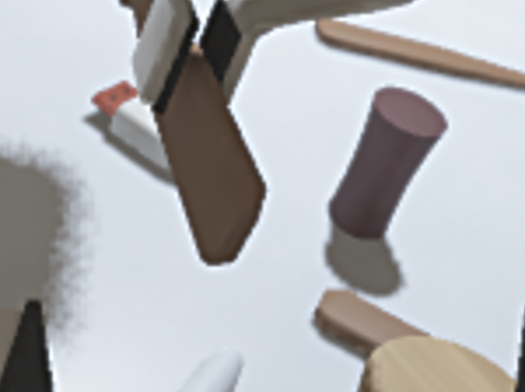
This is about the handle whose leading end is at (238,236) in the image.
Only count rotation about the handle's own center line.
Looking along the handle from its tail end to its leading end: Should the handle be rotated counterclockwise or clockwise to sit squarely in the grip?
clockwise
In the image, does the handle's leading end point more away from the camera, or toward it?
toward
